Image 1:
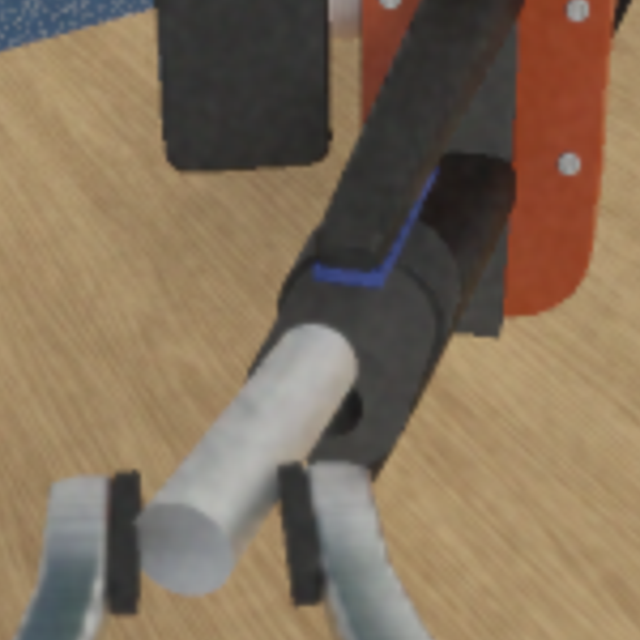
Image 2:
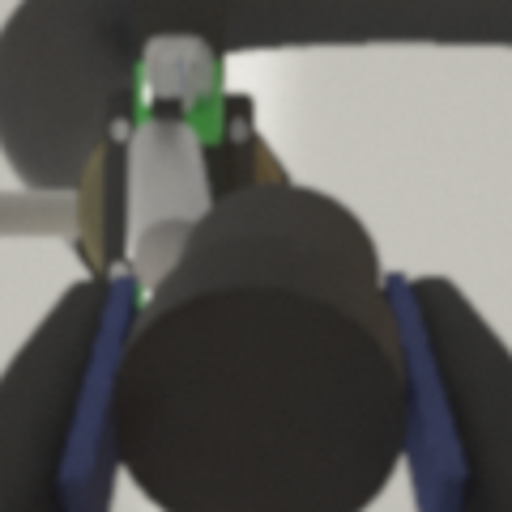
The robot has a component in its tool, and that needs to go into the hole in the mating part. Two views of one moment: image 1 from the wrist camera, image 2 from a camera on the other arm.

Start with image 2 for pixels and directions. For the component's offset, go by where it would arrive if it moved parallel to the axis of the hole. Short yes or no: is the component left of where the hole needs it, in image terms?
Yes
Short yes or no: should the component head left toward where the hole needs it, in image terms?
No
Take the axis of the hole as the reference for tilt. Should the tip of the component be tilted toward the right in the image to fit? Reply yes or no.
no
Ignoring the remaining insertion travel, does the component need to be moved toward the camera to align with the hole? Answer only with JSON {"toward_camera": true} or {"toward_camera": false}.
{"toward_camera": true}
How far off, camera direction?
4.6 mm too far from the camera.
